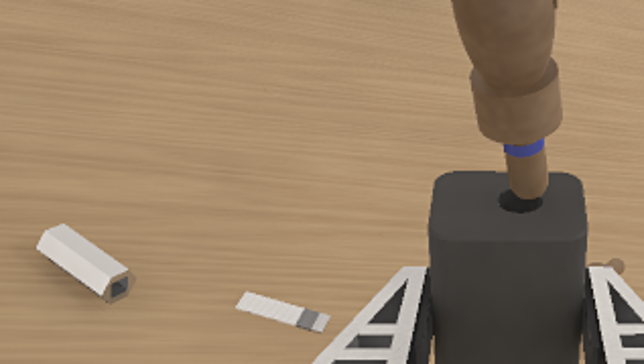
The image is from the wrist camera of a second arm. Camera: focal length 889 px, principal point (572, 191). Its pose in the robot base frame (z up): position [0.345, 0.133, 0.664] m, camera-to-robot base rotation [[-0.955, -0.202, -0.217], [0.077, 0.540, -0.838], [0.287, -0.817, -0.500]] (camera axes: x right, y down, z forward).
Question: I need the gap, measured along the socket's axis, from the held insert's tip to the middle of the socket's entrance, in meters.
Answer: 0.0028
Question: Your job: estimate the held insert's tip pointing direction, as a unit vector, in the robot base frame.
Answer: [-0.37, -0.12, -0.92]
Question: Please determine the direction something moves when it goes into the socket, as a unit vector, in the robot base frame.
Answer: [-0.24, 0.00, -0.97]
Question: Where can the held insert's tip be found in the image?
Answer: (530, 189)
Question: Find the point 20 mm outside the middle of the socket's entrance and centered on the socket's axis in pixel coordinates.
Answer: (521, 110)
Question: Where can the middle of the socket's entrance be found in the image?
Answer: (520, 199)
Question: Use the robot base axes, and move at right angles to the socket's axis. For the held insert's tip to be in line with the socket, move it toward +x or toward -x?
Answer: +x
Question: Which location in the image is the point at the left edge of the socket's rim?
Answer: (497, 199)
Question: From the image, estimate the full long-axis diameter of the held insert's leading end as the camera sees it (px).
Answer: 30
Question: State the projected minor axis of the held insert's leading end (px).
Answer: 19
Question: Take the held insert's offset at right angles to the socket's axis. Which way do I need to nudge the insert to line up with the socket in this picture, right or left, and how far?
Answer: Left, 2.0 mm
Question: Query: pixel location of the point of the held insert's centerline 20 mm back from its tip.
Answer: (518, 105)
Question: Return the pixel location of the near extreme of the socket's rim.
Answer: (519, 212)
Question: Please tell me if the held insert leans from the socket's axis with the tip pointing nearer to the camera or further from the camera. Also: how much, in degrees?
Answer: 7 deg further
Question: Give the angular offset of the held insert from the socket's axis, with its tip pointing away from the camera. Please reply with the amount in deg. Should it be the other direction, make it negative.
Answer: 7
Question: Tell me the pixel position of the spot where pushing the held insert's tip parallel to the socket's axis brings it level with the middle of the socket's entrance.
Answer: (529, 201)
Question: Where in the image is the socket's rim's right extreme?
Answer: (542, 200)
